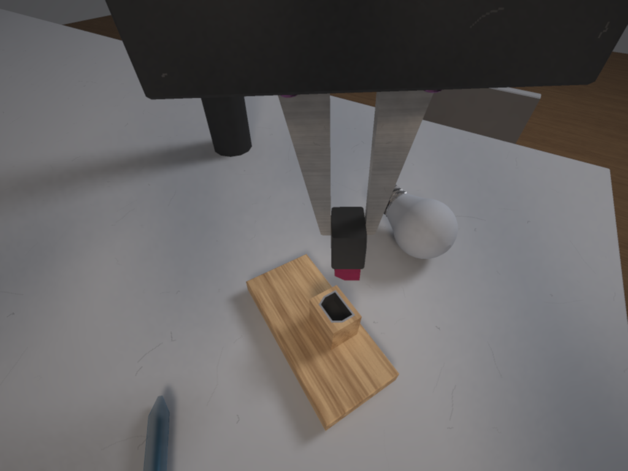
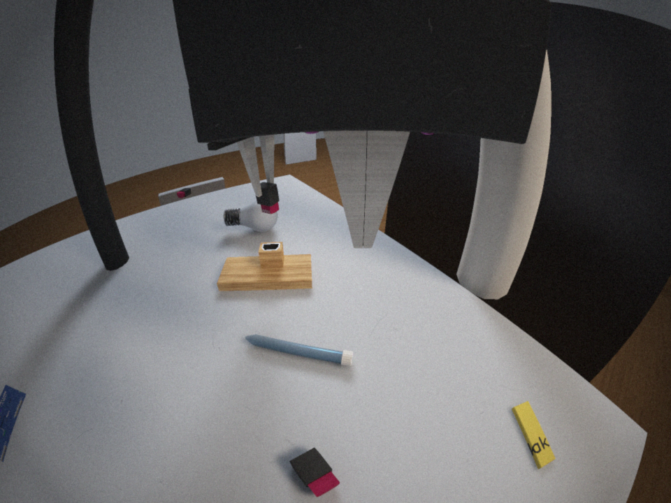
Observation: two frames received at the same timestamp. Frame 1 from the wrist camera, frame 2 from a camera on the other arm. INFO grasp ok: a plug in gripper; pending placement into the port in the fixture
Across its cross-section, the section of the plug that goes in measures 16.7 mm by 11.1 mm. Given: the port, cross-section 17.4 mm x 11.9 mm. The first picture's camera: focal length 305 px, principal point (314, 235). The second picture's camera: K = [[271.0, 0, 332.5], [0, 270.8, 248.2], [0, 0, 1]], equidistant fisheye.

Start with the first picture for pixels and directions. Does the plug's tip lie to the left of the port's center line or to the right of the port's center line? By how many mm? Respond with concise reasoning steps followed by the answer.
Tip at (346, 266), port at (335, 307)
Gap along the axis ≈ 43.0 mm
Pushed straight in, it lands at (339, 312)
Its miss has a component of 4.6 px right
Scale that way ≈ 1.76 px/mm
Offset = 4.6 / 1.76 = 2.6 mm
So: Right, 2.6 mm
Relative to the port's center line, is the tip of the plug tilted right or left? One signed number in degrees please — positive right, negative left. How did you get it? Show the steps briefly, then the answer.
Tip at (346, 266)
20 mm back along its center line: (347, 236)
If it were straight, that would be at (350, 237)
The difference has a component of 3.1 px left
At about 2.39 px/mm, that's 3.1 / 2.39 = 1.3 mm
Its top leans asin(1.3 / 20) = 4° that way, so its tip points right
So: 4
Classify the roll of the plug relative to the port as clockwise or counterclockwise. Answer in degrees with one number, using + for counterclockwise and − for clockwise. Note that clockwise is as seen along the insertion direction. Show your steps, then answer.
Across its tip, its midline runs from (334, 266) to (358, 266)
Matched to the port, that would run from (336, 271) to (355, 261)
So it's rolled about 33° clockwise
So: -33
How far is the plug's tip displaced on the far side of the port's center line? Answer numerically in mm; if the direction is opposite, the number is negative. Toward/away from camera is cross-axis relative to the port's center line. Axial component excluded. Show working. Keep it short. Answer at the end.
The first picture: tip at (346, 266), port at (335, 307)
The second picture: tip at (269, 210), port at (270, 246)
Let g be the gap along the axis, d the offset away from the first picture's camera, and s the offset to the right in the first picture
s ≈ 2.6 mm
In the first picture it looks 19.5 mm out along the axis: 0.51 g + 0.86 d - 0.01 s = 19.5
In the second picture it looks 36.3 mm out along the axis: 0.85 g + 0.41 d + 0.32 s = 36.3
Solving: g = 43.1 mm, d = -2.9 mm
So: -2.9
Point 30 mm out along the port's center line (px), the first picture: (339, 277)
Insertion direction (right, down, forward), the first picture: [-0.02, 0.69, 0.73]
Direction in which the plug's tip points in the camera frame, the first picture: [0.04, 0.71, 0.71]
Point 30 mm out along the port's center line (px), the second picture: (267, 222)
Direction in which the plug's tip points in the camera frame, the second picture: [0.04, 0.81, 0.58]
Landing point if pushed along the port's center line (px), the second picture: (274, 246)
